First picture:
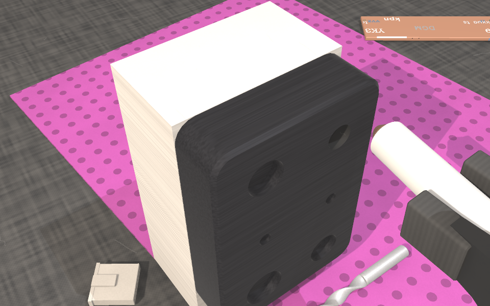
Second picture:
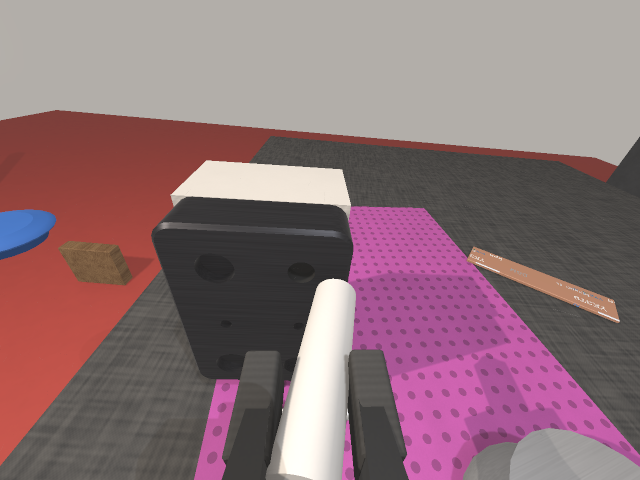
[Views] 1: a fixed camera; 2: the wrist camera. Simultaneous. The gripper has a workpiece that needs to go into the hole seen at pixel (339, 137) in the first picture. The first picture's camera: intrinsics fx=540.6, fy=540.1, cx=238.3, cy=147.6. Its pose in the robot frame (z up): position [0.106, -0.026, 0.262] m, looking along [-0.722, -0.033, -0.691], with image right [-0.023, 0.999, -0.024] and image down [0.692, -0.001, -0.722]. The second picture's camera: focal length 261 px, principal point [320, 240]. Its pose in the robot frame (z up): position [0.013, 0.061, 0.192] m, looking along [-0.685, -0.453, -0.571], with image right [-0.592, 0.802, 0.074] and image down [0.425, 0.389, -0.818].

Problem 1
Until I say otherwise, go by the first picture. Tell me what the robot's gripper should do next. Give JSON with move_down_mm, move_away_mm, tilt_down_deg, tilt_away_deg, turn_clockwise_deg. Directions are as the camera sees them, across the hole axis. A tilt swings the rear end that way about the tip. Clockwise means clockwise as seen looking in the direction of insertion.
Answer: {"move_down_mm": 11.6, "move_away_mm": -10.4, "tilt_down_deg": -6, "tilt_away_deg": 10, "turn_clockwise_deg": 0}
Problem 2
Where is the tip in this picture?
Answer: [378, 129]
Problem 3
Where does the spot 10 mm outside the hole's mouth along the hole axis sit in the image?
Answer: [357, 151]
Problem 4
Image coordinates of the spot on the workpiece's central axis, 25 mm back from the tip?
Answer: [418, 166]
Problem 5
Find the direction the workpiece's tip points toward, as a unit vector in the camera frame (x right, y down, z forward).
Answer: [-0.42, -0.58, 0.70]
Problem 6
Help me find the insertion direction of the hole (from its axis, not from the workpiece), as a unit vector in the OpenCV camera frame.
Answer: [-0.59, -0.55, 0.59]
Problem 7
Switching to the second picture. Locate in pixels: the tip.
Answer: [337, 284]
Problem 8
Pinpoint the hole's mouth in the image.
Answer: [301, 272]
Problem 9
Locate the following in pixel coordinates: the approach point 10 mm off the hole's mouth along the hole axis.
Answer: [300, 289]
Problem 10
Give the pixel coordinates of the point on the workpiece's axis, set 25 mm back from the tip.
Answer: [329, 331]
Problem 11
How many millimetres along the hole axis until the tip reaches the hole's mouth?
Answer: 6.3 mm
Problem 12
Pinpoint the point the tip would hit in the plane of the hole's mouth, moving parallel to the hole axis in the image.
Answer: [336, 274]
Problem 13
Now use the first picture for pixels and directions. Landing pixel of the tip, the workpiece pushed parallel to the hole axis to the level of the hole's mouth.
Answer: [366, 121]
